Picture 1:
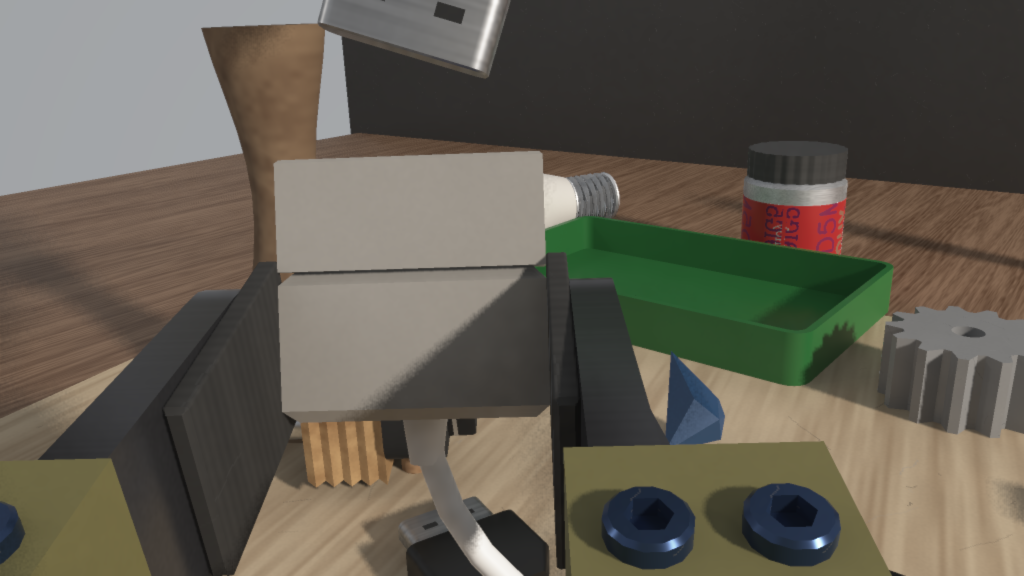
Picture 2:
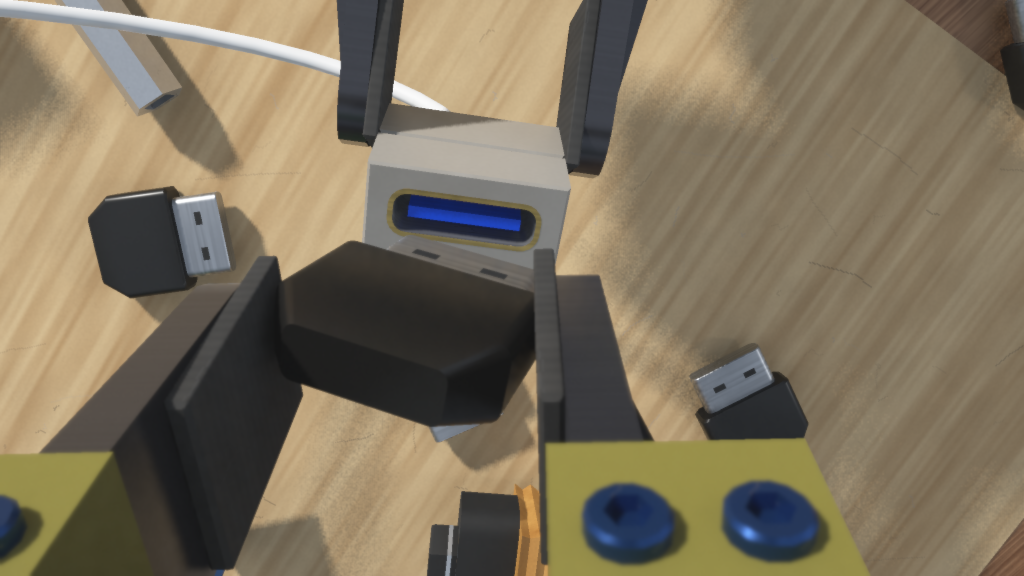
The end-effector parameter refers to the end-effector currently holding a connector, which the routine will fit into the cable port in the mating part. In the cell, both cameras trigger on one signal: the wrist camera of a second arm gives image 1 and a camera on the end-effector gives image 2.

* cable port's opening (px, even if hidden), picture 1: x=417, y=164
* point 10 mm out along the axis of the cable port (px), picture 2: x=461, y=251
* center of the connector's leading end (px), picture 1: x=403, y=52
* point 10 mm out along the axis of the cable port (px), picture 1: x=414, y=79
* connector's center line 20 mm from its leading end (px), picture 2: x=411, y=327
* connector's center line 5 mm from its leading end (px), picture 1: x=414, y=10
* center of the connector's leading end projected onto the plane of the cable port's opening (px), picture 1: x=407, y=166
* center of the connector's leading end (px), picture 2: x=470, y=271
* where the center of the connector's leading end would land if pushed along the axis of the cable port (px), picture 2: x=472, y=228

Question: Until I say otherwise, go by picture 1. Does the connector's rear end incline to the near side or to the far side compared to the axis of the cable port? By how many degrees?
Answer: 9° to the near side
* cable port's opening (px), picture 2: x=464, y=220
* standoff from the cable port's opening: 14 mm

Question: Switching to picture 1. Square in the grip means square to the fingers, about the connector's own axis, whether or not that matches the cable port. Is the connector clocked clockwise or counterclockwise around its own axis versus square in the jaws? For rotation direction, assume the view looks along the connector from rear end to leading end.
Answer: clockwise

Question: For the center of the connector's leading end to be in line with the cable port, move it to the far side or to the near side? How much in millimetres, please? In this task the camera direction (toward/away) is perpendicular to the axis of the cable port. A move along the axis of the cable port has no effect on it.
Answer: 1 mm to the near side

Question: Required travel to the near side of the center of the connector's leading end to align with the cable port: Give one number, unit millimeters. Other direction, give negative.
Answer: 1

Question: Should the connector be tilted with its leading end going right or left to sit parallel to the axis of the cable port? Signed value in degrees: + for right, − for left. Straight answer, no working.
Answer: 18

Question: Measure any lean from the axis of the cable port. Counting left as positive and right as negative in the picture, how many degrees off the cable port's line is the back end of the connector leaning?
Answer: -18°

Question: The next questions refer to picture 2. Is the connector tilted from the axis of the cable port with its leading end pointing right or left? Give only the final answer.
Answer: right

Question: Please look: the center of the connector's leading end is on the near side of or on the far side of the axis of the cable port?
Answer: far side
